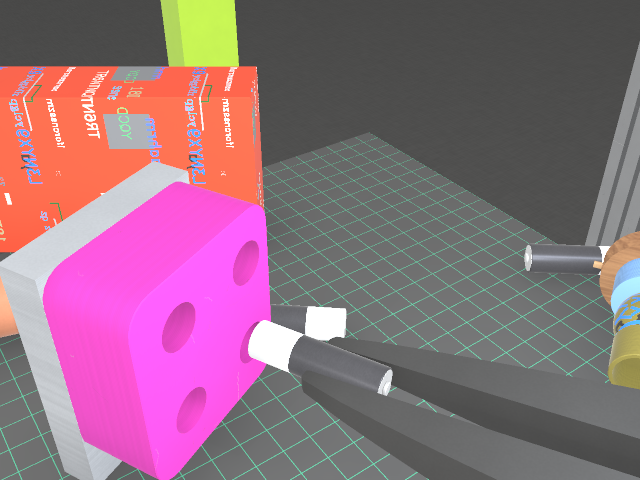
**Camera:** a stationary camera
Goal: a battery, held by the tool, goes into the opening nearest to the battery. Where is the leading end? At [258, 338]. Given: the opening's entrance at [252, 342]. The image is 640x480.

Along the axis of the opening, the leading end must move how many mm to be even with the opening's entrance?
0 mm

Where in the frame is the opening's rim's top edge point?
[260, 321]

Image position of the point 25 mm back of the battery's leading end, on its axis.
[318, 362]

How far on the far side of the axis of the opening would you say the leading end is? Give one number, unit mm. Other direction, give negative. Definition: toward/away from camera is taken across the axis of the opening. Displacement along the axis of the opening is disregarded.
3

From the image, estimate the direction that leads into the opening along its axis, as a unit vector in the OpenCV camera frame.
[-0.88, -0.28, 0.39]

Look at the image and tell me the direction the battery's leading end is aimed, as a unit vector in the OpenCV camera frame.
[-0.88, -0.28, 0.38]

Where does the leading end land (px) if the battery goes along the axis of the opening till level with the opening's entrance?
[257, 338]

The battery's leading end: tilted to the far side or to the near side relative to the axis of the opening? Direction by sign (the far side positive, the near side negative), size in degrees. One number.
0
